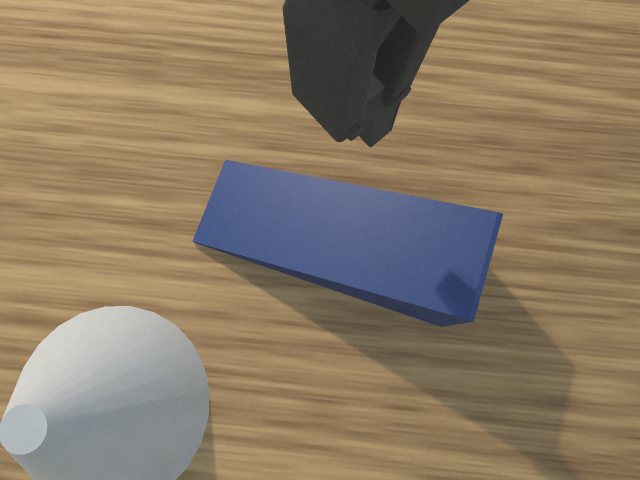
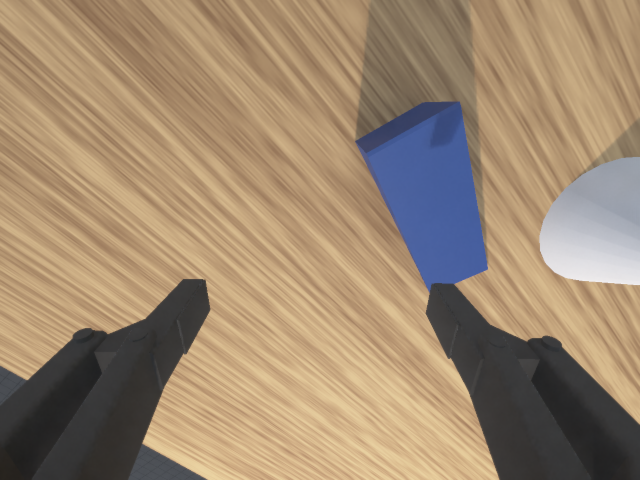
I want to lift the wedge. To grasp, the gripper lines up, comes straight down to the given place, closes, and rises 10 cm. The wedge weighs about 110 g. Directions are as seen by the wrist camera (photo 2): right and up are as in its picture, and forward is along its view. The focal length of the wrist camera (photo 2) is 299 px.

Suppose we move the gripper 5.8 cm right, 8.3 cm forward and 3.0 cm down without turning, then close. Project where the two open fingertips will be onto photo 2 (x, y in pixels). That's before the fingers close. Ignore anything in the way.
[340, 316] and [469, 318]

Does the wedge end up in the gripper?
No

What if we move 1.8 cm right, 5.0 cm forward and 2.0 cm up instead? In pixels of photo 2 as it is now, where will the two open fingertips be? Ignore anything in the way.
[273, 243] and [427, 246]

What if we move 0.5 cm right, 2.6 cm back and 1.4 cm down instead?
[192, 357] and [477, 362]
